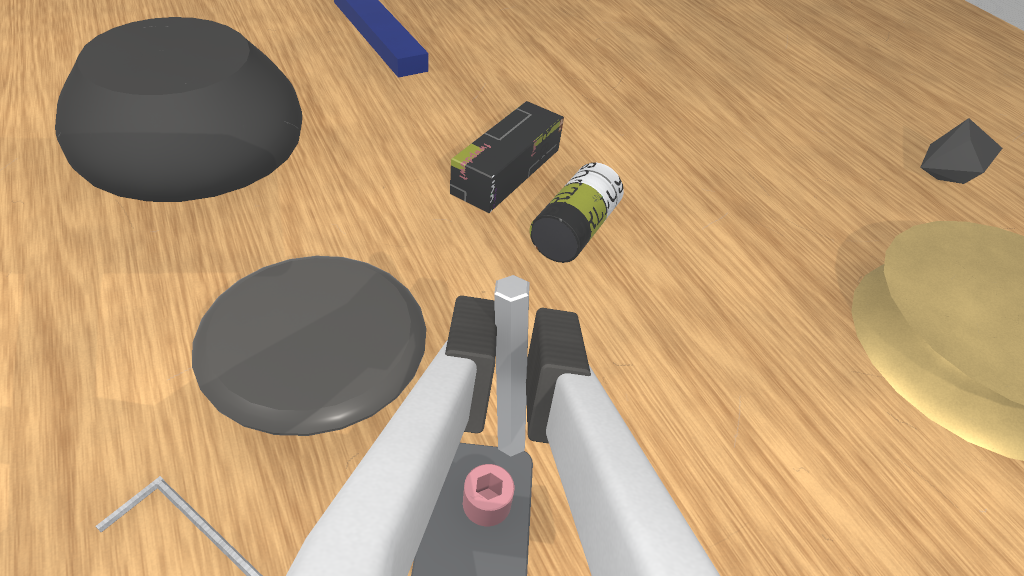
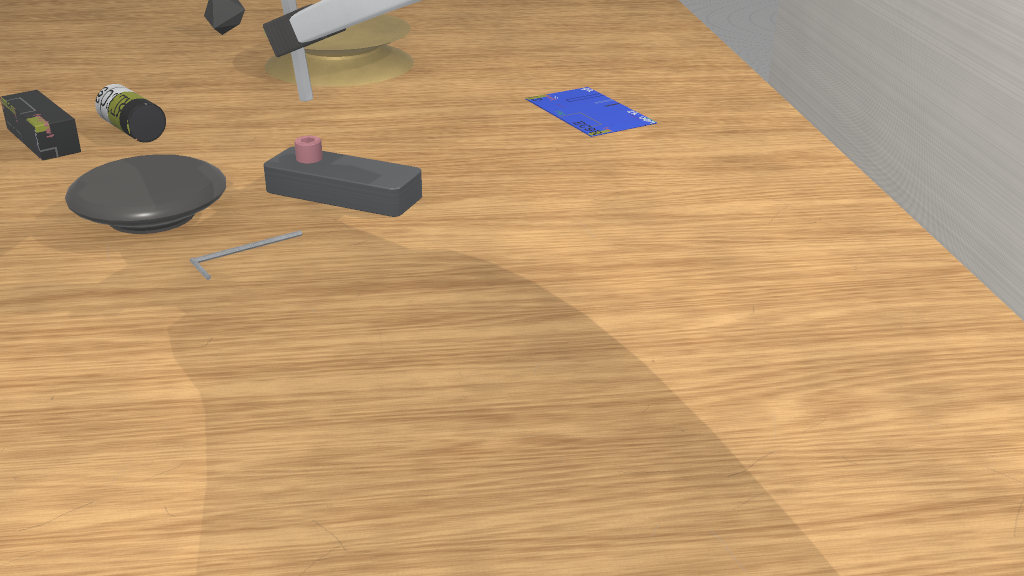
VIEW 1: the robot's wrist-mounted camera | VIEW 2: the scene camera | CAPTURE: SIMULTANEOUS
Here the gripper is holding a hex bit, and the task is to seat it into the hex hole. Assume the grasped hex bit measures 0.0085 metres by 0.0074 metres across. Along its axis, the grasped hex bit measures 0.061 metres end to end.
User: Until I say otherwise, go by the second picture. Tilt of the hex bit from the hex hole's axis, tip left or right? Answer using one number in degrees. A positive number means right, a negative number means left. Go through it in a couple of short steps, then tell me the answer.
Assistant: Tip at (306, 99)
50 mm back along its center line: (290, 13)
If it were straight, that would be at (299, 11)
The difference has a component of 8.3 px left
At about 1.86 px/mm, that's 8.3 / 1.86 = 4.5 mm
Its upper end leans asin(4.5 / 50) = 5° that way, so its tip points right
=> 5

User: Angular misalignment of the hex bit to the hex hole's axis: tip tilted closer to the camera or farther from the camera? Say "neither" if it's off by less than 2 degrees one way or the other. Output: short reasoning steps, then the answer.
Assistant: Tip at (306, 99)
50 mm back along its center line: (290, 13)
If it were straight, that would be at (299, 11)
The difference has a component of 1.4 px closer to the camera
At about 0.47 px/mm, that's 1.4 / 0.47 = 3.0 mm
Its upper end leans asin(3.0 / 50) = 3° that way, so its tip points farther from the camera
=> Farther

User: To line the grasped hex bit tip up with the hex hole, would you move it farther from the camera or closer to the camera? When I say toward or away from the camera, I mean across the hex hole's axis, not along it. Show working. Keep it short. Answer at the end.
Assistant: The second picture: tip at (306, 99), hex hole at (307, 140)
The first picture: tip at (511, 444), hex hole at (489, 486)
Let g be the gap along the axis, d the offset away from the second picture's camera, and s the offset to the right in the second picture
s ≈ 1.3 mm
In the second picture it looks 23.1 mm out along the axis: 0.93 g + 0.36 d = 23.1
In the first picture it looks 4.4 mm across the axis (right is positive): 0.81 d + 0.59 s = 4.4
Solving: g = 23.1 mm, d = 4.5 mm
=> Closer
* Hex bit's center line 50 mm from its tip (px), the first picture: (512, 321)
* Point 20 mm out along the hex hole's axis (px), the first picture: (494, 452)
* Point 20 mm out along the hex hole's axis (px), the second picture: (304, 106)
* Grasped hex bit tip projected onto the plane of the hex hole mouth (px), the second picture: (309, 137)
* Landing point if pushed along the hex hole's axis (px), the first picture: (504, 483)

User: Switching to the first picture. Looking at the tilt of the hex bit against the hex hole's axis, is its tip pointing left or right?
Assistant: Right
